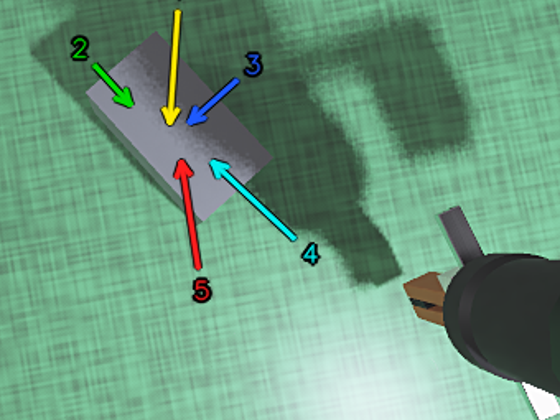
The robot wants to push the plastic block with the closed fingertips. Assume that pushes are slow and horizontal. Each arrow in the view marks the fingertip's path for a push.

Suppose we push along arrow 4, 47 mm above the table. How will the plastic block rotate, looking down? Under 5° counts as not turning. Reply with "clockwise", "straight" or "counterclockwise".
straight
